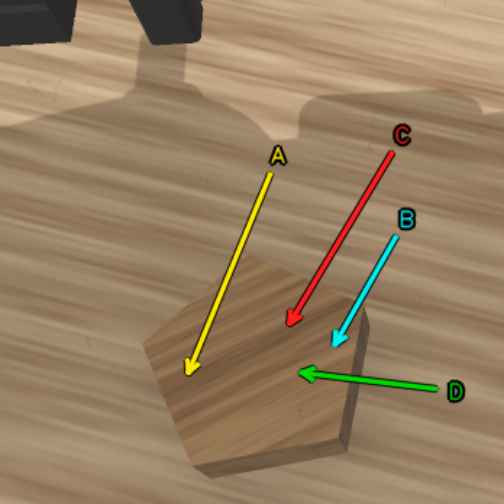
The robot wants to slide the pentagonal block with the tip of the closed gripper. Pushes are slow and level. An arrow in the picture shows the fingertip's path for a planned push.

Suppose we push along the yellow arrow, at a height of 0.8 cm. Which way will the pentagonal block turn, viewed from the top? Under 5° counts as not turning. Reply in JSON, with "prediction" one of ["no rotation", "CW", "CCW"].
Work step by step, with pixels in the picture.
The push goes from (270, 173) to (188, 372).
In the picture, it goes mostly down.
The center of mass is at (264, 367).
The push's line passes left of the center of mass.
Pushing down, left of the center of mass, turns it counterclockwise.
Answer: {"prediction": "CCW"}
